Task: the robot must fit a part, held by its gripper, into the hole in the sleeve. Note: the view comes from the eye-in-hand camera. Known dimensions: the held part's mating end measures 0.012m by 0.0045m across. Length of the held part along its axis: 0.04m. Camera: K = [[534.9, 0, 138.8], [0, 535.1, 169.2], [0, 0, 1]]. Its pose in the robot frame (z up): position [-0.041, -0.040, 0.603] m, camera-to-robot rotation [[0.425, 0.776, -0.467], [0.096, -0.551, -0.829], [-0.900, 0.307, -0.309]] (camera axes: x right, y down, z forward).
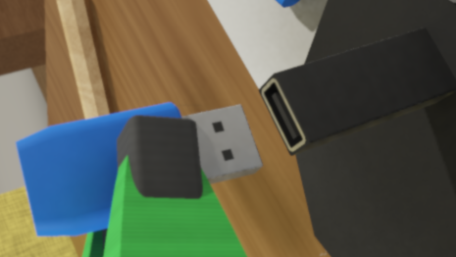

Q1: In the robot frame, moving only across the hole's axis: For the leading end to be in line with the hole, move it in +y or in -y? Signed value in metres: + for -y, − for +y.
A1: 0.002
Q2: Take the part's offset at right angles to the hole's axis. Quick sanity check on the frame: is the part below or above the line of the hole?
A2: Below
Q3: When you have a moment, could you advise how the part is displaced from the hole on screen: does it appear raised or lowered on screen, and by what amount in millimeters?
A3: Lowered, 2 mm
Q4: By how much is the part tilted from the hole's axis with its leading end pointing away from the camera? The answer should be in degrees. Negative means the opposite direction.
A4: -5
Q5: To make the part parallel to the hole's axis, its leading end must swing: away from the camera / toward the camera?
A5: Away
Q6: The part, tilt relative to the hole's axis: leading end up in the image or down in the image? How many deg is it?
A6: Down, 6°
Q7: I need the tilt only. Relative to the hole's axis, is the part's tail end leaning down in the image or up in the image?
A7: Up
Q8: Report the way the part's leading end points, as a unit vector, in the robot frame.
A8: [0.13, 0.03, -0.99]
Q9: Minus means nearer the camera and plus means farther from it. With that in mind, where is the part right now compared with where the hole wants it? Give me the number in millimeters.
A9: -4 mm
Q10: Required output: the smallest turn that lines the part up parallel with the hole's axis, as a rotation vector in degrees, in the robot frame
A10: [-1, 8, 0]
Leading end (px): [248, 138]
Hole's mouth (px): [282, 115]
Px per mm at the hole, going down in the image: 5.2
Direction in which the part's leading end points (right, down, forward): [0.95, -0.22, 0.22]
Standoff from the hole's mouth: 0.011 m
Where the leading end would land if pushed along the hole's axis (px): [297, 121]
